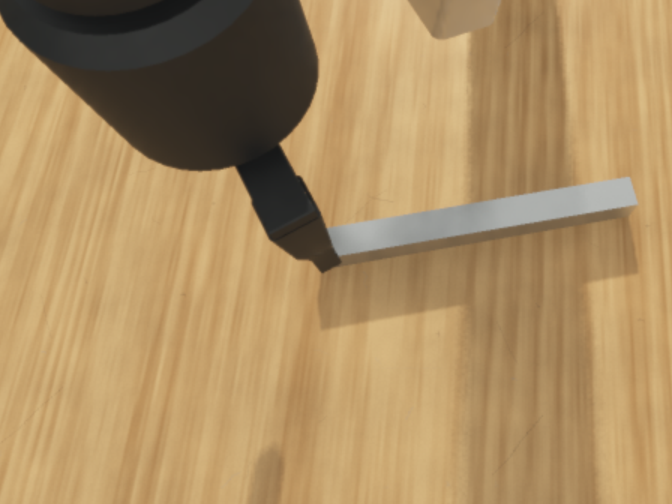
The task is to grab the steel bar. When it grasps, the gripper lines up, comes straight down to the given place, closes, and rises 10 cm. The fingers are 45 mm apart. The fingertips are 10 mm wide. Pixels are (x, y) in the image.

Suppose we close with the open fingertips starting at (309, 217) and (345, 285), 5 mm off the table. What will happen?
It swings in the fingers, since they grip too far from its center of mass.
